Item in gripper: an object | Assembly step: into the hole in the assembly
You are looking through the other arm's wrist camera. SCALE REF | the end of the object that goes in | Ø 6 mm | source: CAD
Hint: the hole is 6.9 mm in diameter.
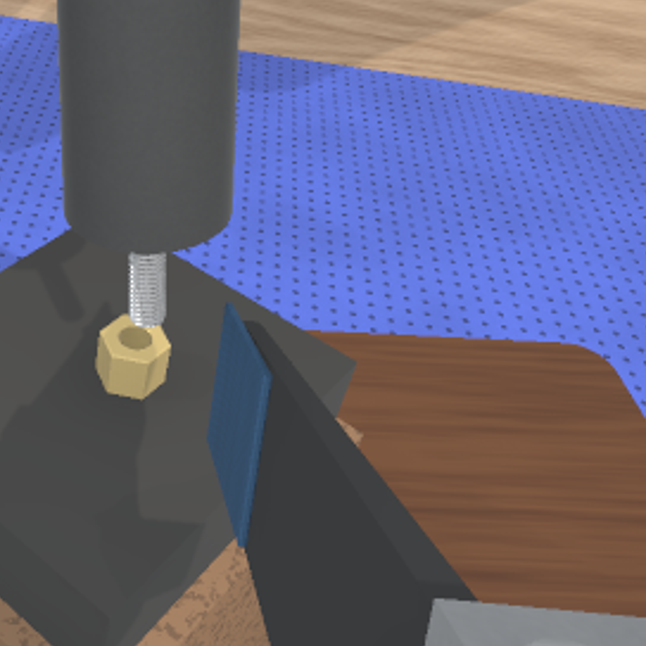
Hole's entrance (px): (135, 337)
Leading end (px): (147, 317)
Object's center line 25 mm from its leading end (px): (147, 191)
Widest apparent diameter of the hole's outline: 33 px
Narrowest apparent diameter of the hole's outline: 23 px
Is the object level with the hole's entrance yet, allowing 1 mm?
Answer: No
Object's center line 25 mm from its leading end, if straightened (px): (166, 197)
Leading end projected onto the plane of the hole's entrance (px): (131, 416)
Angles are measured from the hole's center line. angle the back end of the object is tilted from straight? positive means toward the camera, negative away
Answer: -3°
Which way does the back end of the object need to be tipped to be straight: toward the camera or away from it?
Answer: The back end needs to be tipped toward the camera.
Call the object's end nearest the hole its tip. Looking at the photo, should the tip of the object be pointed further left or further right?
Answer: It should be pointed further left.
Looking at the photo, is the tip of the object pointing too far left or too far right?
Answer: It's pointing too far right.
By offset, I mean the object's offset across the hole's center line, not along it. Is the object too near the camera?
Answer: Yes
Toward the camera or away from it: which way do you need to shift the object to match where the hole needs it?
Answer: Away
